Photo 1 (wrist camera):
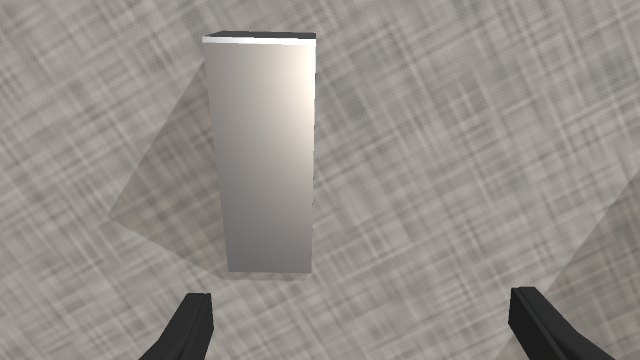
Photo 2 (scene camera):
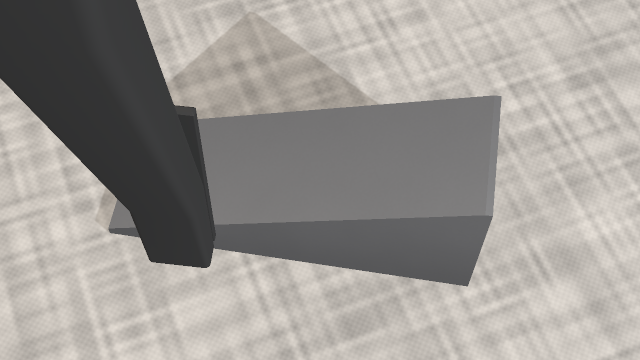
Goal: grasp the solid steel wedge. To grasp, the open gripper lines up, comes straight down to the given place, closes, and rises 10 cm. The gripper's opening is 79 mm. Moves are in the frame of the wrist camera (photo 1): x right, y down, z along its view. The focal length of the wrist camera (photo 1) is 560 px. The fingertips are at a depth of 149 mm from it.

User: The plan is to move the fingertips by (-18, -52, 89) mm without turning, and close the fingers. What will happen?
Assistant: It's held firmly, and lifts cleanly.

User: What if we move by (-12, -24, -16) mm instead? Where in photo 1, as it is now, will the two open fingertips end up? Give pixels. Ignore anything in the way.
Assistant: (149, 226) and (481, 220)

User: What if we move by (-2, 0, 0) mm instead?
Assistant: (203, 310) and (500, 305)

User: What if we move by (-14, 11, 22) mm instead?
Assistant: (182, 330) and (440, 325)

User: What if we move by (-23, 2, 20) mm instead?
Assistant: (150, 303) and (412, 298)
